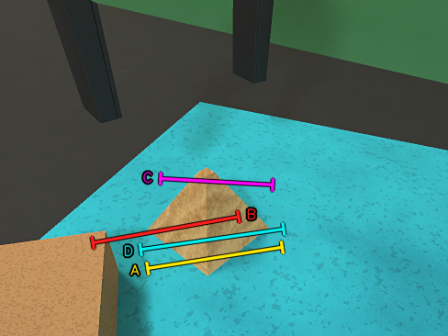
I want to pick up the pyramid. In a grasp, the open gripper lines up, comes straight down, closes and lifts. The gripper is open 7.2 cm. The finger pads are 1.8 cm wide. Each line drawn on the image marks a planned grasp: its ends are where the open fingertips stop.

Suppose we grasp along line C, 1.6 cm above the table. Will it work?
No.
